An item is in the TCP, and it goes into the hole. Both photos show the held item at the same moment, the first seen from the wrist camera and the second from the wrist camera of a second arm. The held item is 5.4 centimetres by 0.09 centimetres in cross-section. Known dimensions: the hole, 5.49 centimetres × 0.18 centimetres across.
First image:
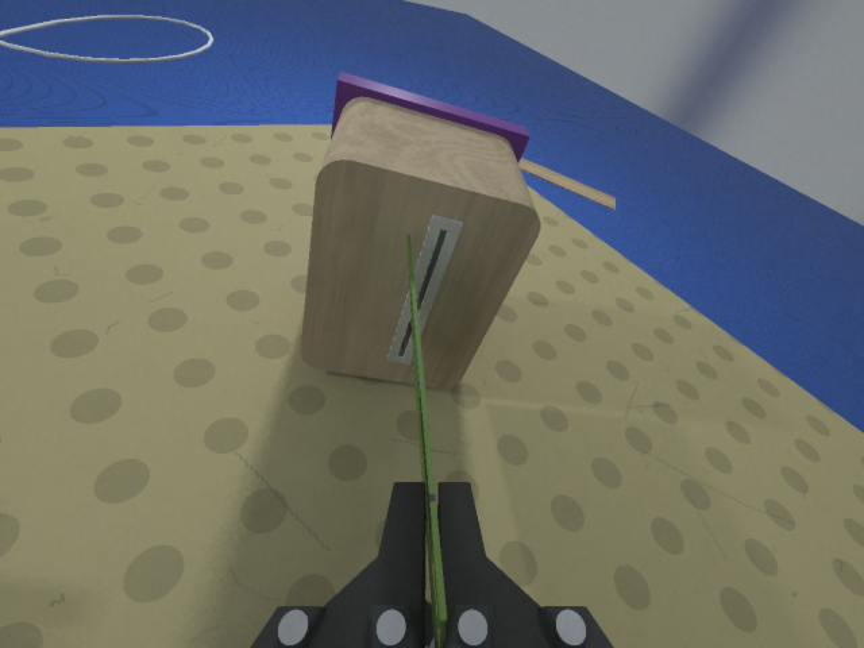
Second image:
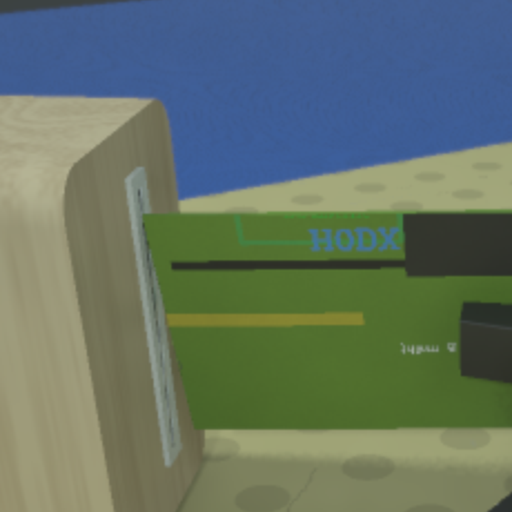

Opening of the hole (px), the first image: (419, 302)
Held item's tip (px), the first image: (412, 308)
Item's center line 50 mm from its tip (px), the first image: (424, 455)
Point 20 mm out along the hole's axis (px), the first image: (419, 349)
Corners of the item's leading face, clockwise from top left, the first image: (407, 238), (410, 238), (415, 361), (413, 361)
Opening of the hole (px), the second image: (158, 325)
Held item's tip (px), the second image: (170, 330)
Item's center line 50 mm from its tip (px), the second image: (416, 328)
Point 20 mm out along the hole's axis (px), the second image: (254, 328)
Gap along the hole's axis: 3.2 mm
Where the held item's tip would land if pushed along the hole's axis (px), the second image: (154, 329)
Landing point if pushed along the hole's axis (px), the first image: (412, 301)
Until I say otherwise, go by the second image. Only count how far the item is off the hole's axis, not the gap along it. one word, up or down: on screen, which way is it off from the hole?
down
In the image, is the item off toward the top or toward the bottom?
Bottom
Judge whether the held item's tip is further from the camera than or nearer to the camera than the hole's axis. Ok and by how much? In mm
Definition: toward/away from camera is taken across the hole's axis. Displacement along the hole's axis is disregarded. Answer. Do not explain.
Nearer, 2.2 mm
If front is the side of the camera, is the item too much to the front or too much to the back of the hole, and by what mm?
Too much to the front, 2.2 mm.
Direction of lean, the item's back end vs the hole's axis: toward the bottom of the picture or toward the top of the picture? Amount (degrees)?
Up, 3 degrees
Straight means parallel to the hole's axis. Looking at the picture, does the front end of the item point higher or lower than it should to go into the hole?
lower
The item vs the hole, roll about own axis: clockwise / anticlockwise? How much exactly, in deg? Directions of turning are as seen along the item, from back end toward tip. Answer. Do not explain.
Anticlockwise, 16 degrees
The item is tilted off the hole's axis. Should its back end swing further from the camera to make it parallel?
No
